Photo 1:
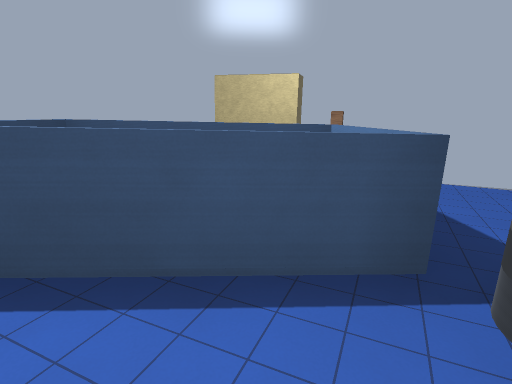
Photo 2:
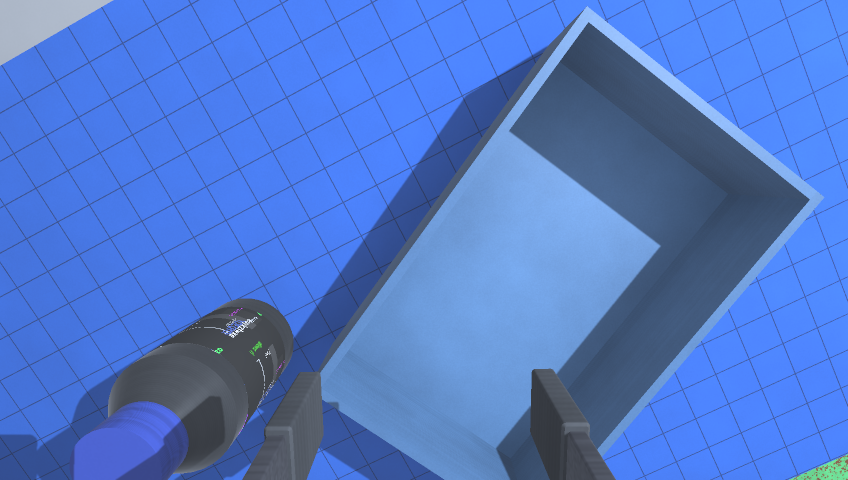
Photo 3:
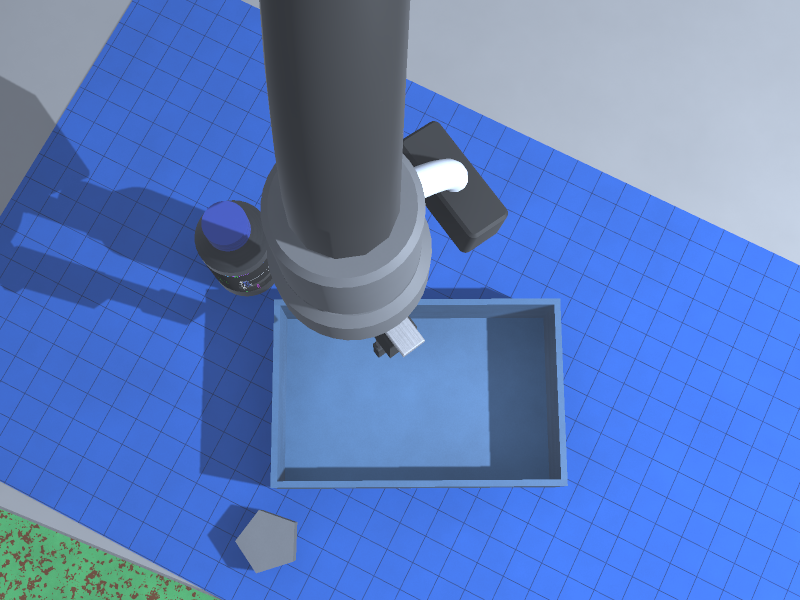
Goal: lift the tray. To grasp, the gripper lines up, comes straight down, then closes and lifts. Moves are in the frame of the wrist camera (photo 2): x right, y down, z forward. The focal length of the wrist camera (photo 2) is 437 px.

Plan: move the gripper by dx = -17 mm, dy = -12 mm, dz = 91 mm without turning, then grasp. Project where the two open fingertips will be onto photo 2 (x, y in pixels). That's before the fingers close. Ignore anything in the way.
(332, 303) and (445, 301)

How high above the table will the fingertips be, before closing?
32 mm

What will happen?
It's held firmly, and lifts cleanly.
